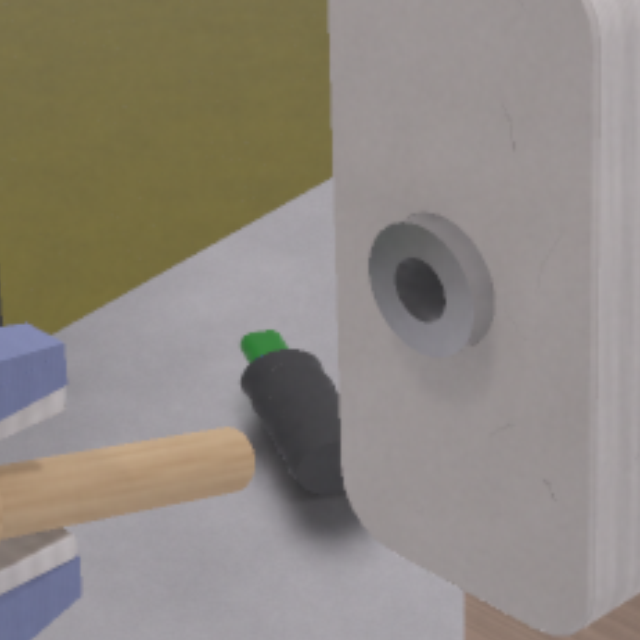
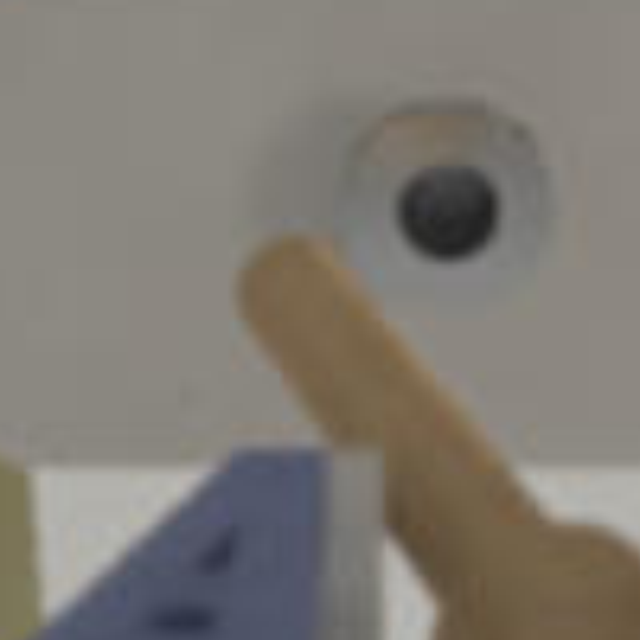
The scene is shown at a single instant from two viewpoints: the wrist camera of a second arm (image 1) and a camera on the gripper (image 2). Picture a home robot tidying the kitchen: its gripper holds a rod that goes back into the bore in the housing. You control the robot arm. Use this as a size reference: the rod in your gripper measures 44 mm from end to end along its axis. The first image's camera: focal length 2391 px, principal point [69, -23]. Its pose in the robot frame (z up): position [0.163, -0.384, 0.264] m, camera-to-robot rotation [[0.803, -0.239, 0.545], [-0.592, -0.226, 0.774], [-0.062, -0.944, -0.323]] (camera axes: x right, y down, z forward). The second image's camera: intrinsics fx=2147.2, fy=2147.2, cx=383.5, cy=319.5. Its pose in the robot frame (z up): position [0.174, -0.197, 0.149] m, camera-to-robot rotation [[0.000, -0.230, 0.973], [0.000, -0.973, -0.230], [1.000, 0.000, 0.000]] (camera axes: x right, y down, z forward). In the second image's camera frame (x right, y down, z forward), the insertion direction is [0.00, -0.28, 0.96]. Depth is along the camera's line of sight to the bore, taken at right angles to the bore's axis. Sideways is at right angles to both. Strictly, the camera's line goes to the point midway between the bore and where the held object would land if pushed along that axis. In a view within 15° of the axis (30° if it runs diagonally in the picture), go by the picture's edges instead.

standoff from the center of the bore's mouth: 24.7 mm
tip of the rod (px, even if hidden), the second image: [285, 282]
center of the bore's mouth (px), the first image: [419, 290]
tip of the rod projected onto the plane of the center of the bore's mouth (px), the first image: [409, 371]
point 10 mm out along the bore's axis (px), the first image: [350, 322]
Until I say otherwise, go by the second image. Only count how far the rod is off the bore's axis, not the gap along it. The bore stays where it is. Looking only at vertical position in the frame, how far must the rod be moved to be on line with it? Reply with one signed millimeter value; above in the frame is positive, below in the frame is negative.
-1.7 mm
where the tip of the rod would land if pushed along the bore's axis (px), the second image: [301, 188]
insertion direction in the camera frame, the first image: [0.78, -0.25, 0.58]
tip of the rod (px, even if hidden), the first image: [234, 458]
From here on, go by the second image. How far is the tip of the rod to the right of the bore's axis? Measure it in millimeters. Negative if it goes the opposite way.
-10.0
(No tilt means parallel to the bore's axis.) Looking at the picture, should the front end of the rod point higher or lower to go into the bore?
lower
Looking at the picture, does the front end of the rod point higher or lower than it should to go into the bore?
higher
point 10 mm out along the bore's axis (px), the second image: [453, 248]
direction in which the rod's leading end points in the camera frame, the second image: [-0.32, -0.39, 0.87]
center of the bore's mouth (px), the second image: [448, 212]
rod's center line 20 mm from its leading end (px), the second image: [399, 436]
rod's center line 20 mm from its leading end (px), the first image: [100, 483]
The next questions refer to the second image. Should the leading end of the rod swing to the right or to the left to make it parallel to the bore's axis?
right
